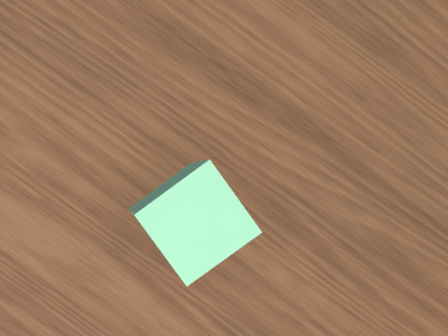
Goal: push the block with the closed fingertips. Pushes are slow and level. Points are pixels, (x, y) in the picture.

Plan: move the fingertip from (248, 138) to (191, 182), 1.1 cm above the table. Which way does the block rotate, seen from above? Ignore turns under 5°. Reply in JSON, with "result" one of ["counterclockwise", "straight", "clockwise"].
{"result": "counterclockwise"}
